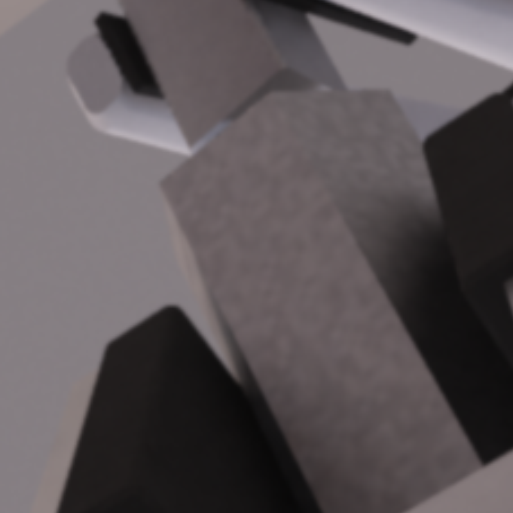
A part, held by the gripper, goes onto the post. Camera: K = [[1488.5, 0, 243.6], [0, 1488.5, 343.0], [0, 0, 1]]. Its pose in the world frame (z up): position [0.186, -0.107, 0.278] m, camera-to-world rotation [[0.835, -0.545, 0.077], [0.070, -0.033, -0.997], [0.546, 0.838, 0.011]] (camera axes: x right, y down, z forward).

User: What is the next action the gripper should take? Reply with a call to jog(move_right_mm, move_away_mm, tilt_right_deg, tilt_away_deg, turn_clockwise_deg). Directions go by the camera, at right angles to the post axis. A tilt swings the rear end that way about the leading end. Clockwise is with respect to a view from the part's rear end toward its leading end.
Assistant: jog(1.7, 3.6, -2, 0, -35)
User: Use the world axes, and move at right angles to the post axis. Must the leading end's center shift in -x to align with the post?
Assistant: no
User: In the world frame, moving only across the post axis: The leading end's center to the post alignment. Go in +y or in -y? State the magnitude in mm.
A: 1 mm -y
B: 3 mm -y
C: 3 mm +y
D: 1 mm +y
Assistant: B
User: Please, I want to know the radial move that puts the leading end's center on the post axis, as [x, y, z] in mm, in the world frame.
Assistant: [2.0, -3.0, 1.8]
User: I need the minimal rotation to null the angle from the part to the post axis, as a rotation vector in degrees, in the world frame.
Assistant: [1, -1, 1]
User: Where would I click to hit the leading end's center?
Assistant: x=277, y=174
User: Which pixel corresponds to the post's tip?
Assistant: x=274, y=127
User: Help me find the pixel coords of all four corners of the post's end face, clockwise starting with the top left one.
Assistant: x=186, y=152, x=284, y=65, x=359, y=104, x=265, y=183
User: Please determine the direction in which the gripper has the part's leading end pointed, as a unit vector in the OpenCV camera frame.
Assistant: [-0.40, -0.80, 0.45]
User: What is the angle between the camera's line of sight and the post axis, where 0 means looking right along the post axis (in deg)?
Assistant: 57.2°
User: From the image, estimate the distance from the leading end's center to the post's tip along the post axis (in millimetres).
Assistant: 7 mm
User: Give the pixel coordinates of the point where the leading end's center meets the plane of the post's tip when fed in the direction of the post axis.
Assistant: x=248, y=116
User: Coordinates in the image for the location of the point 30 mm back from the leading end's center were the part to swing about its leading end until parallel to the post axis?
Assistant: x=420, y=453
